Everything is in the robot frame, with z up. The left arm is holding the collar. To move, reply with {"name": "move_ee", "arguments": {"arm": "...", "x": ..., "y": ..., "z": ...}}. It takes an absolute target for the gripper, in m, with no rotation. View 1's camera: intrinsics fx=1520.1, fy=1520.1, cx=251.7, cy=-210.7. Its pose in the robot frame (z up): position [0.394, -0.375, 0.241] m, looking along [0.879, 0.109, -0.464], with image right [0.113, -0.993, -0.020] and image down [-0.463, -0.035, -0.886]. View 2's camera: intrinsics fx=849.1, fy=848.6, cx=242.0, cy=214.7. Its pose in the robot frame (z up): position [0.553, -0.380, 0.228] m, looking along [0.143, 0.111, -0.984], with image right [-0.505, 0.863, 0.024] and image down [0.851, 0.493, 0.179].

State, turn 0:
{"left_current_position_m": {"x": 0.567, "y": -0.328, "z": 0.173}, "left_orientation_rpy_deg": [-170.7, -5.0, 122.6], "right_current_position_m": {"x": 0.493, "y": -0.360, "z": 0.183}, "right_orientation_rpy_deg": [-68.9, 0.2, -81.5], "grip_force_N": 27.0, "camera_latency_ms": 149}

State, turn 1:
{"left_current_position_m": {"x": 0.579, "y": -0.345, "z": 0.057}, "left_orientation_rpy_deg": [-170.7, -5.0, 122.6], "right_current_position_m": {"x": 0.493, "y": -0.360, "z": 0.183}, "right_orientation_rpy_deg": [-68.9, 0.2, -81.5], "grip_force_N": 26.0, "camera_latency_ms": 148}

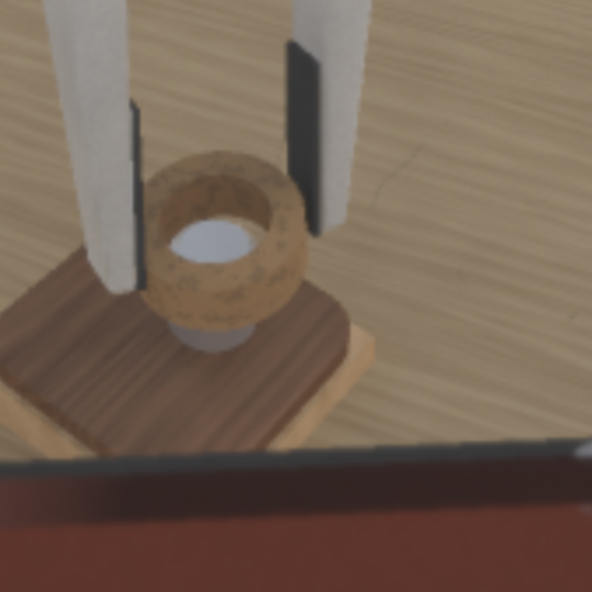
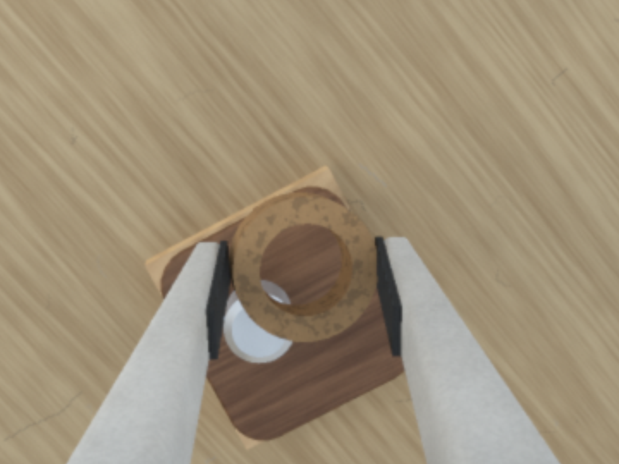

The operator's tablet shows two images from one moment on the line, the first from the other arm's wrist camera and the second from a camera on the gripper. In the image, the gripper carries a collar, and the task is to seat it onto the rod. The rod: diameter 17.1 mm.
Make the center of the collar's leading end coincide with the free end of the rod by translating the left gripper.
{"name": "move_ee", "arguments": {"arm": "left", "x": 0.601, "y": -0.340, "z": 0.038}}

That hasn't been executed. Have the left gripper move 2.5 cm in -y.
{"name": "move_ee", "arguments": {"arm": "left", "x": 0.579, "y": -0.370, "z": 0.057}}
